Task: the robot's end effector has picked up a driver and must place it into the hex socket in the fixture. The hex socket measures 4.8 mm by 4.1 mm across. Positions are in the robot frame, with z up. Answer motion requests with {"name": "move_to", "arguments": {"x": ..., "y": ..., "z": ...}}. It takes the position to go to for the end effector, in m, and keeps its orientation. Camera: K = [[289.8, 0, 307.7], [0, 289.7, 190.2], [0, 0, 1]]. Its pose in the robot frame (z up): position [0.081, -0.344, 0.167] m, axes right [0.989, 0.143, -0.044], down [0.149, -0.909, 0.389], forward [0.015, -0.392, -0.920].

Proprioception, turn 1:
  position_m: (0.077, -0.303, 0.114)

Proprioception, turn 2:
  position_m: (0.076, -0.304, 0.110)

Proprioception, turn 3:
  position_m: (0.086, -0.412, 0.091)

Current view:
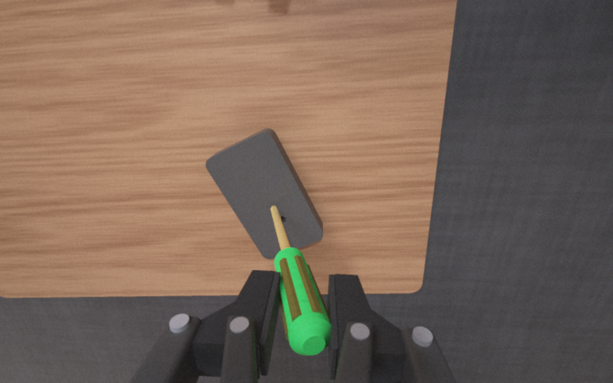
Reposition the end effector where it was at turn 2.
{"name": "move_to", "arguments": {"x": 0.076, "y": -0.304, "z": 0.110}}

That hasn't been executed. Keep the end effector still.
{"name": "move_to", "arguments": {"x": 0.086, "y": -0.412, "z": 0.091}}

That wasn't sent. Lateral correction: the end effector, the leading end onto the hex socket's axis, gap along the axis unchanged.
{"name": "move_to", "arguments": {"x": 0.092, "y": -0.420, "z": 0.091}}
